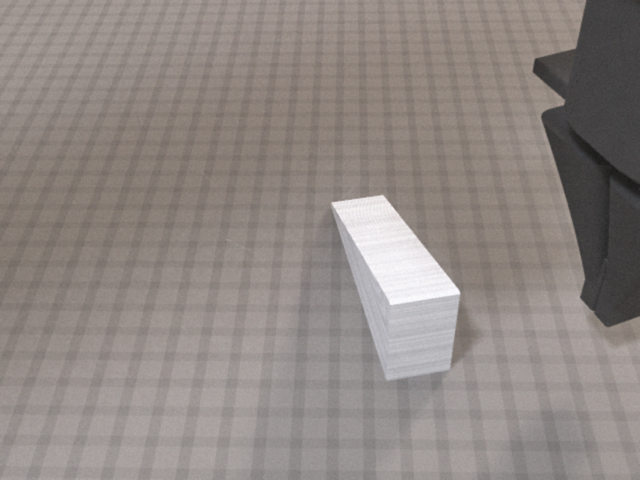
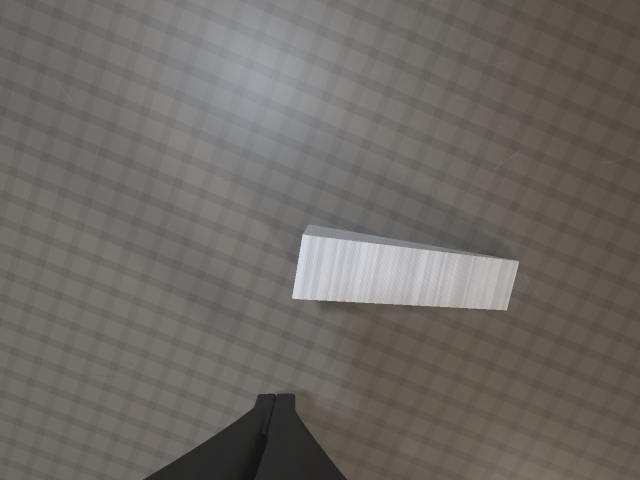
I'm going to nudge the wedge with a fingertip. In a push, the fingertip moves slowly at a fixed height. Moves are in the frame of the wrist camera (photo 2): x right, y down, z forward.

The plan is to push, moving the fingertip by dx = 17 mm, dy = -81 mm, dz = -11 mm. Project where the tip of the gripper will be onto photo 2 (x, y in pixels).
(314, 224)

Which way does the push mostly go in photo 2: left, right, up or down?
up

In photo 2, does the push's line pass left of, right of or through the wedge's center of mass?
Left of it

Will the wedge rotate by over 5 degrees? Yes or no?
Yes

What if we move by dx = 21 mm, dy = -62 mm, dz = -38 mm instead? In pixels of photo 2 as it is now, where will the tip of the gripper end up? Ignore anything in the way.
(328, 278)

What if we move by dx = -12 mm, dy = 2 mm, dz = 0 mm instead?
(250, 415)

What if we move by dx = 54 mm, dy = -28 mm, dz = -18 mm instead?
(411, 363)

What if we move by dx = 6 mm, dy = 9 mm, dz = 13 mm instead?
(293, 416)

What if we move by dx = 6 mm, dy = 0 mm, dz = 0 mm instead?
(290, 411)
